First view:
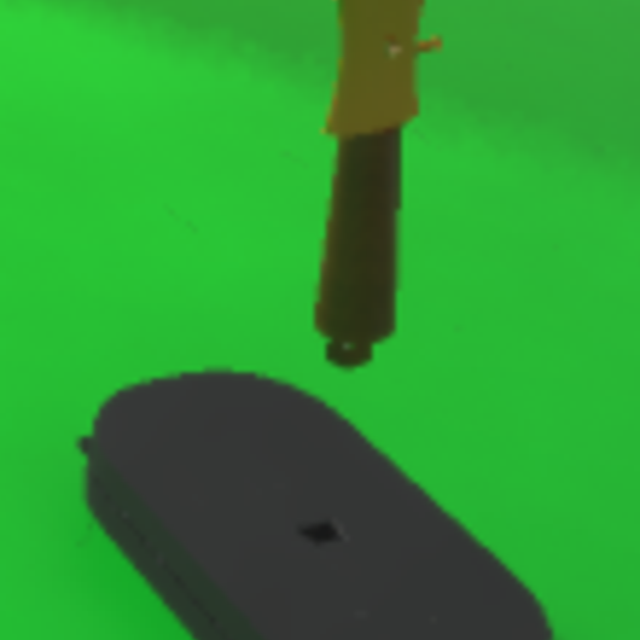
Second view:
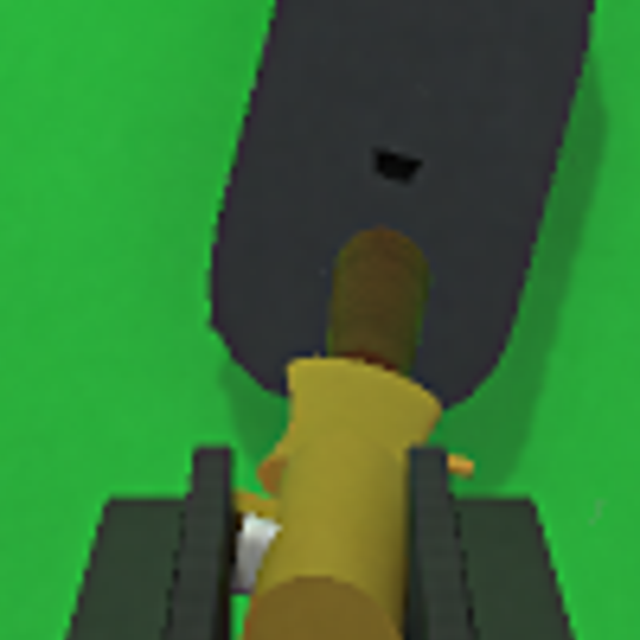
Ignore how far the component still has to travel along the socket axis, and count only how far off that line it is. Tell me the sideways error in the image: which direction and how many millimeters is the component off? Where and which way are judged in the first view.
Left, 1.4 mm
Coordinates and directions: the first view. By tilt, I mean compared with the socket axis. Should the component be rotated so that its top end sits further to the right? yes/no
yes
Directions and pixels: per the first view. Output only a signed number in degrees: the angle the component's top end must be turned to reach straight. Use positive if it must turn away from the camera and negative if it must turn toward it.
3
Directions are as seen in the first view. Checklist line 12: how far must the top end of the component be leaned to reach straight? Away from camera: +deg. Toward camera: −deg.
3°
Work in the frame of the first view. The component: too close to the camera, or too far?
Too close
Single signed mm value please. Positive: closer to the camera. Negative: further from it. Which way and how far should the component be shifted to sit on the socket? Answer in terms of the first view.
-1.8
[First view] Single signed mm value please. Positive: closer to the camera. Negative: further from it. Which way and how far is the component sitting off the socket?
1.8
